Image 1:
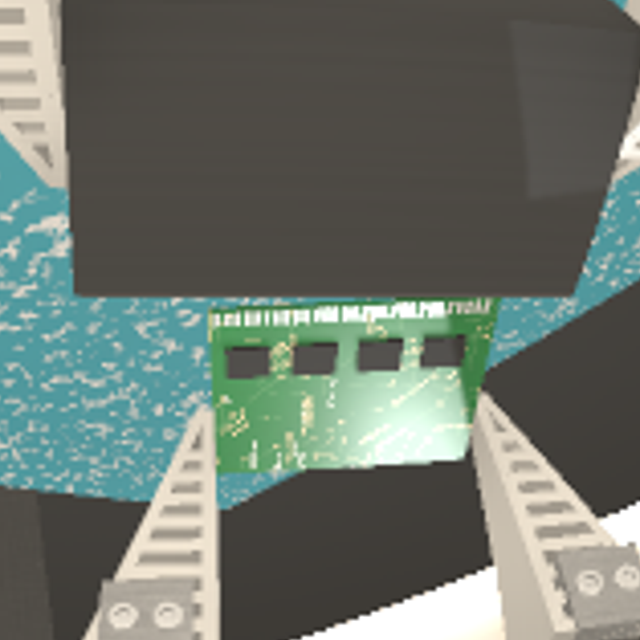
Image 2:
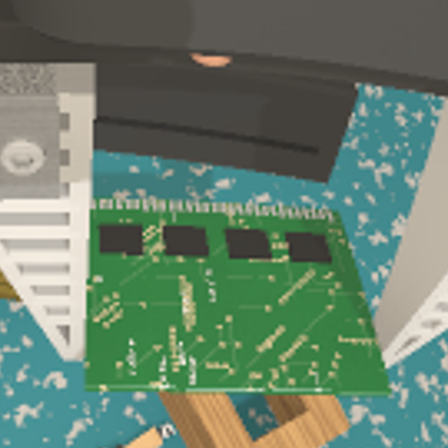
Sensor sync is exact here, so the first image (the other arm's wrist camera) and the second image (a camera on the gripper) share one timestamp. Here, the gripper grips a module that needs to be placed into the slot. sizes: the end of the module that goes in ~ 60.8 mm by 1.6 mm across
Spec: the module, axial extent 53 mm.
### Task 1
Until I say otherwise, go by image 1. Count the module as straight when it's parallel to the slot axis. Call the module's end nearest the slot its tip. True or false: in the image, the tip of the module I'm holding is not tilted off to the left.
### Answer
False

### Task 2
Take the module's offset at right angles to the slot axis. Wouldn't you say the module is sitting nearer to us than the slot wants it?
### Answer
No

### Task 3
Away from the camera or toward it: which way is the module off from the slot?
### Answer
away

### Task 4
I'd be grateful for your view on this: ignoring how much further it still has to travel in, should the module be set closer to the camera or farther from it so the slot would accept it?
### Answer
closer

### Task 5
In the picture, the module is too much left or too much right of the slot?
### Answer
Too much right

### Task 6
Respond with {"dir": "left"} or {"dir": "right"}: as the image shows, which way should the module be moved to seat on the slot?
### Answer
{"dir": "left"}

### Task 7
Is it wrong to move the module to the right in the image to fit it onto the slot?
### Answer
Yes

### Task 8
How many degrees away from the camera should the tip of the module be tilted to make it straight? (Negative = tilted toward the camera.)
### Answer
4°

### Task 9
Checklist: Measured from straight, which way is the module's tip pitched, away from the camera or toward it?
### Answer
The tip is pitched 4° toward the camera.
